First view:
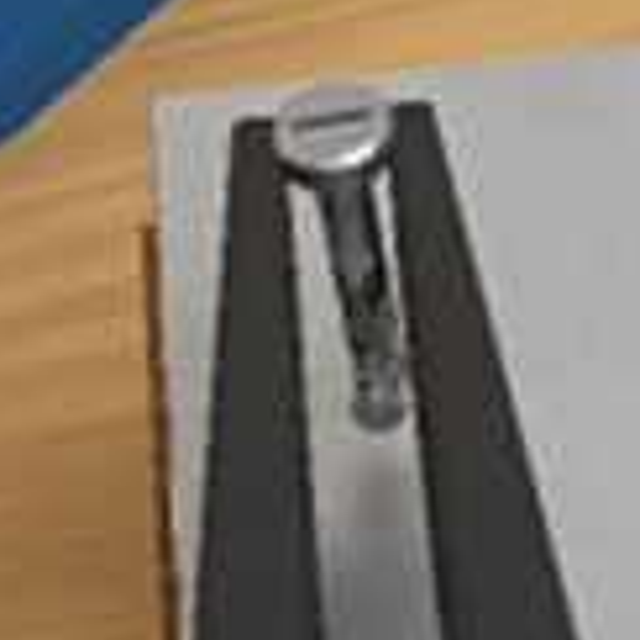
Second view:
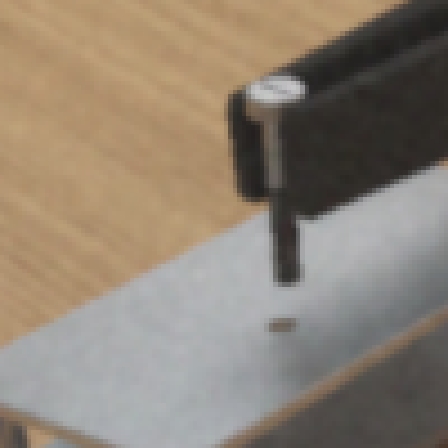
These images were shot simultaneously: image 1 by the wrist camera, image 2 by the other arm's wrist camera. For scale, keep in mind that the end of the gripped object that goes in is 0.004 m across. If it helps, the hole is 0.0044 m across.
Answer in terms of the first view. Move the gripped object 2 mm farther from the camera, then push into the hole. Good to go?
Not yet. Tilt the gripped object's tail end 5 degrees right, pivoting on its leading end. Then make that move, and push it straight in.
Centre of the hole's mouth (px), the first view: (378, 408)
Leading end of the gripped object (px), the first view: (381, 382)
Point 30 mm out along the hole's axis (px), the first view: (366, 126)
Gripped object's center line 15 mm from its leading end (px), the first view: (355, 245)
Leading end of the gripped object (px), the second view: (287, 279)
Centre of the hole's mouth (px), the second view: (282, 324)
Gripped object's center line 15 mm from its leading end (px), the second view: (280, 177)
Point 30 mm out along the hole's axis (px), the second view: (254, 111)
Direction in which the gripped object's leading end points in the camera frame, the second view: [0.04, 0.85, 0.53]
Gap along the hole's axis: 6 mm
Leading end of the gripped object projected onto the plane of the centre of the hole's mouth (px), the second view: (292, 318)
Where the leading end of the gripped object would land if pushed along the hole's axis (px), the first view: (383, 430)
